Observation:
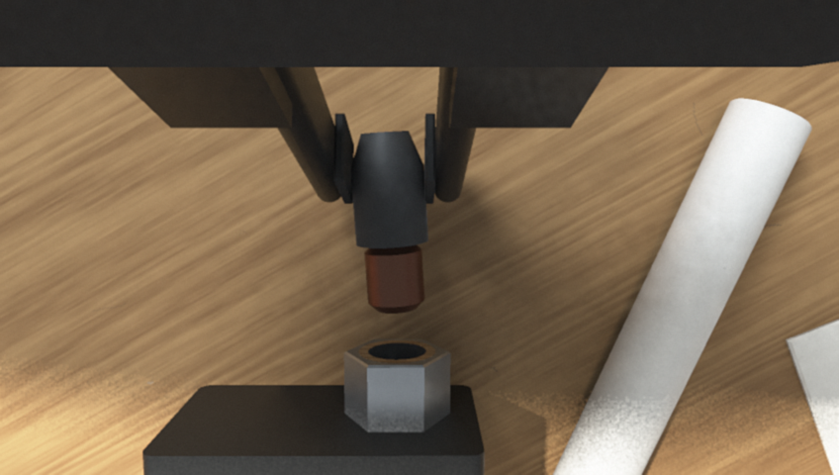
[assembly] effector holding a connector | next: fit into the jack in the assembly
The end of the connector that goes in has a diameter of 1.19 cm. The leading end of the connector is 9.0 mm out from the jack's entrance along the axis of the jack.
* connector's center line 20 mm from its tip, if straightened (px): (396, 213)
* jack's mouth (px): (397, 351)
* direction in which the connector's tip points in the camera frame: [0.06, 0.99, 0.14]
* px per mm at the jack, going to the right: 4.8
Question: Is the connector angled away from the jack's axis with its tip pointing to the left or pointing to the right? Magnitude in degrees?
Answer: 4° right
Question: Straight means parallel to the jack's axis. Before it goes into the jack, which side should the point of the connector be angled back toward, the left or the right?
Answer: It should be angled back toward the left.
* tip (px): (397, 308)
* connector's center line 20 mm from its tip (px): (390, 213)
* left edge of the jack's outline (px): (368, 351)
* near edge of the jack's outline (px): (397, 360)
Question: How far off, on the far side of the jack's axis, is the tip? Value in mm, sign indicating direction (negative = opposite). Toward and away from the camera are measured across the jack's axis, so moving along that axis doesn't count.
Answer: 0.7
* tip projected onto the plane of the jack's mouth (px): (397, 350)
